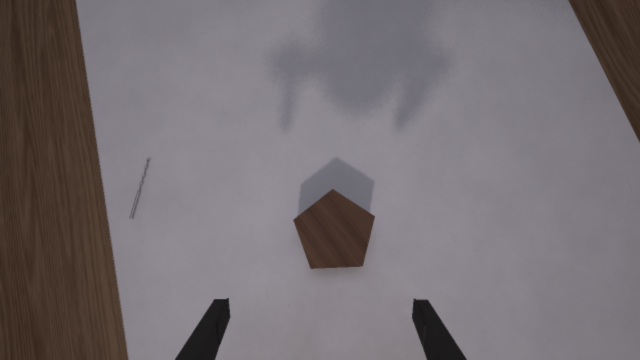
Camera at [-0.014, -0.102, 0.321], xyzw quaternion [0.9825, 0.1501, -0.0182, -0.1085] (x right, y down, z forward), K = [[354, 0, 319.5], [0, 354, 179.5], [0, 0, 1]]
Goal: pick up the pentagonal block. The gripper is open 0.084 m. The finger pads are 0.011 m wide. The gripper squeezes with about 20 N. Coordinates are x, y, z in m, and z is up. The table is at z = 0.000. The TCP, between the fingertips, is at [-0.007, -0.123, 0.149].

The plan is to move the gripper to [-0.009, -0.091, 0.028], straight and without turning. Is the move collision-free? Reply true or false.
true

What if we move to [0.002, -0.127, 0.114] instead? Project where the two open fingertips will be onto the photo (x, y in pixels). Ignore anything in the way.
[258, 311] and [410, 311]

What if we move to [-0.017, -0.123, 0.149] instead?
[209, 300] and [391, 301]

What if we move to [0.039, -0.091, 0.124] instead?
[343, 268] and [498, 269]

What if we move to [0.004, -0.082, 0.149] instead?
[281, 229] and [456, 230]
